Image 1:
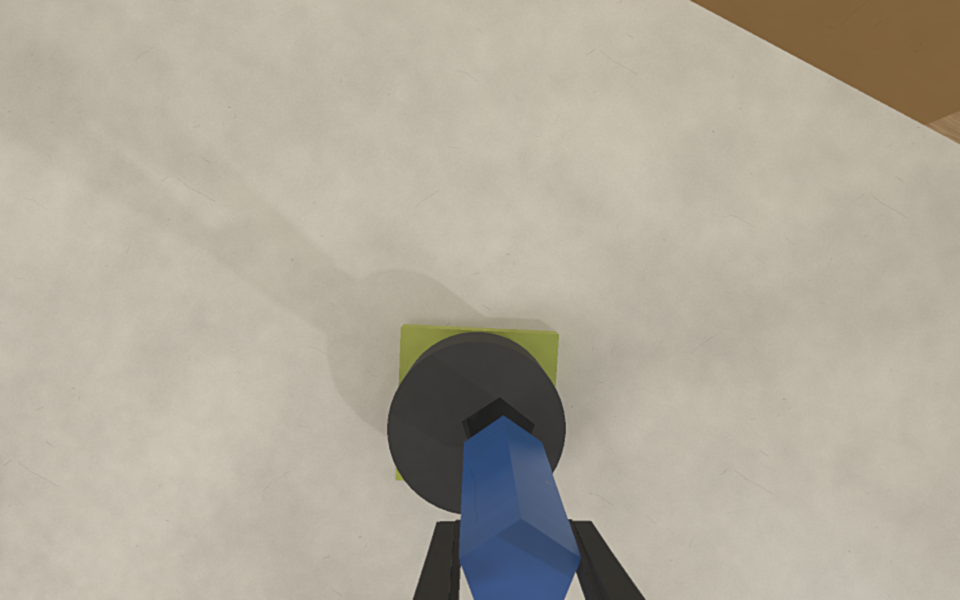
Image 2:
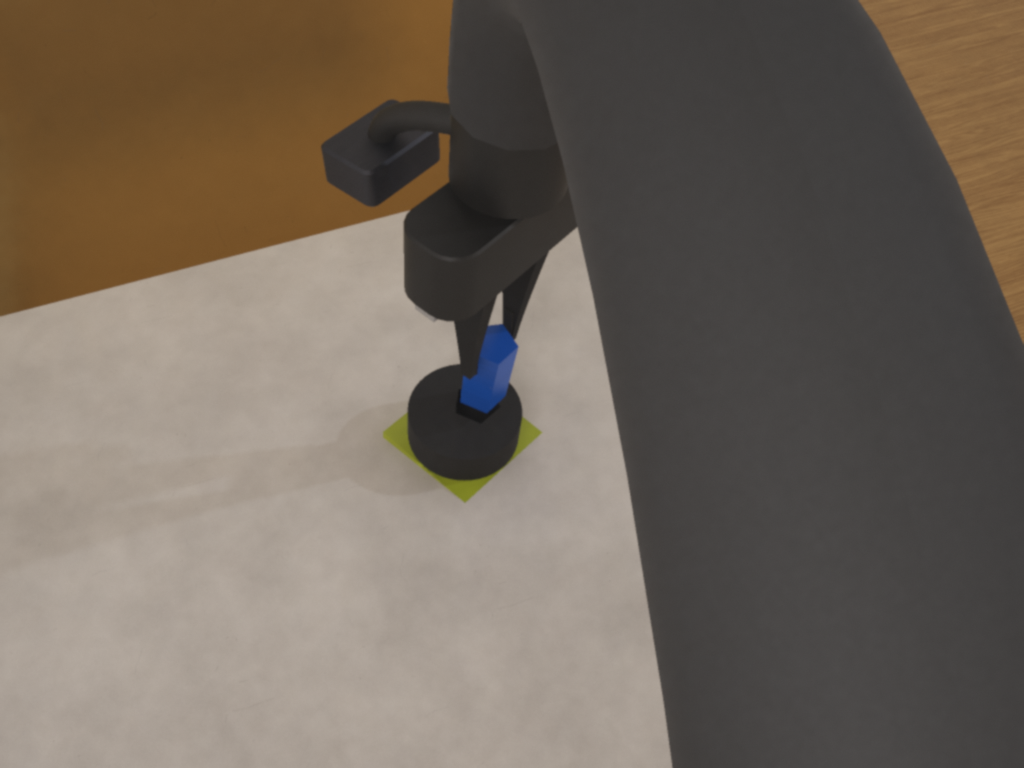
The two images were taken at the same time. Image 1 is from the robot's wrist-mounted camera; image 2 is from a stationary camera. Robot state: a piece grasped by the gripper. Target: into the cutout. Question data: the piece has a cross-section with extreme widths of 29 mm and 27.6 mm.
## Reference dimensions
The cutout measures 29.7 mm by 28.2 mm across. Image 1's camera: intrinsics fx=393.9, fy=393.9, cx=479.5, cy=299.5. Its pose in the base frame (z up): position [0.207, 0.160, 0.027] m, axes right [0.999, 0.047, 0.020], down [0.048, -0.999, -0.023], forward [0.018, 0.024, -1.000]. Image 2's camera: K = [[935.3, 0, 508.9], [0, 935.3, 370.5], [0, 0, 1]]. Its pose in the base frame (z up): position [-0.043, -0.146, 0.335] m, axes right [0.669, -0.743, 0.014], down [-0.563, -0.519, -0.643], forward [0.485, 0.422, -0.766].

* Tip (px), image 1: [502, 454]
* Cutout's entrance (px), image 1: [497, 434]
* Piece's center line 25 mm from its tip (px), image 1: [508, 497]
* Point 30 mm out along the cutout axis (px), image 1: [503, 472]
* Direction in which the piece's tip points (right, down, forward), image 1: [-0.02, -0.15, 0.99]
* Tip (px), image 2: [481, 392]
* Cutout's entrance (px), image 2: [476, 403]
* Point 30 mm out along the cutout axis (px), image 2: [479, 375]
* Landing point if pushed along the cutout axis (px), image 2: [480, 404]
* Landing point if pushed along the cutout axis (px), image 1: [500, 439]
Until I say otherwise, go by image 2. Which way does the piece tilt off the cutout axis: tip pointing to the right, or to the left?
Left
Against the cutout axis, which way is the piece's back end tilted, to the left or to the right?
Right
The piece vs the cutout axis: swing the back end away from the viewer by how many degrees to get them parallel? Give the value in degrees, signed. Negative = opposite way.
+3
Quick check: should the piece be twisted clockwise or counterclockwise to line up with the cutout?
clockwise
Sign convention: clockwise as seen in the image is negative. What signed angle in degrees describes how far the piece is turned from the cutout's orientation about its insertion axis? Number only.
3
